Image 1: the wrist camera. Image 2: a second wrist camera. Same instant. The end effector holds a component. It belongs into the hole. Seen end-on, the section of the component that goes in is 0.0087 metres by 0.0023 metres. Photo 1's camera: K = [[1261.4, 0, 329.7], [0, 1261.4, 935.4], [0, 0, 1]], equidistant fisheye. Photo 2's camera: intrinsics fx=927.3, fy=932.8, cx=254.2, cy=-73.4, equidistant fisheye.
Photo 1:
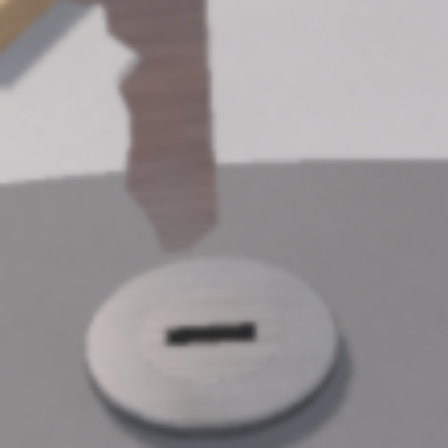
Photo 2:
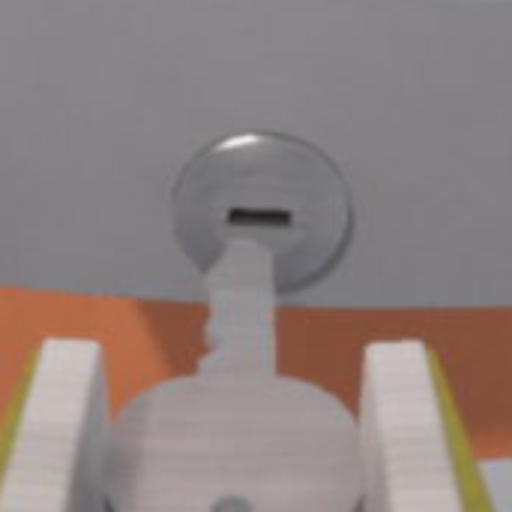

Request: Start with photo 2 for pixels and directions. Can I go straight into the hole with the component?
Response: No. Twist the component 3 degrees clockwise, as seen from its tail end. Shift the component 2.8 mm right and 2.2 mm away from the camera. Then push it straight in.

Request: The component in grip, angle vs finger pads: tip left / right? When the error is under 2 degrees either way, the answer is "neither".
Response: neither

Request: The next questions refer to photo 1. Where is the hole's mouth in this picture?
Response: (210, 334)

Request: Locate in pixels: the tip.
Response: (174, 244)

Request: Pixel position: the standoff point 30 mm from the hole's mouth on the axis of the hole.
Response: (194, 94)

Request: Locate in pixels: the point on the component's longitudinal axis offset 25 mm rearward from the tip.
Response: (156, 30)

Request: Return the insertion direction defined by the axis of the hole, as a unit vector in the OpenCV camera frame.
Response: [-0.02, 0.34, 0.94]

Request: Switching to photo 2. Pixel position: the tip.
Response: (239, 245)

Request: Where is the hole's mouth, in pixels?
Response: (260, 217)

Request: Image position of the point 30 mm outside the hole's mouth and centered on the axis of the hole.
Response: (261, 346)

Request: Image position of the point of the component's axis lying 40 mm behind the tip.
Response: (234, 457)

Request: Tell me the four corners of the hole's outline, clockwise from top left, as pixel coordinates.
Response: (228, 207), (292, 210), (291, 227), (227, 224)

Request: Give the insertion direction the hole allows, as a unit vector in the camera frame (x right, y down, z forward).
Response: [0.00, -0.24, 0.97]

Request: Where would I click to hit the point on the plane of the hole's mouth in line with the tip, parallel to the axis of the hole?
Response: (240, 204)

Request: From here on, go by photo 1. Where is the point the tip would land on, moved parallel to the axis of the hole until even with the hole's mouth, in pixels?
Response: (181, 323)
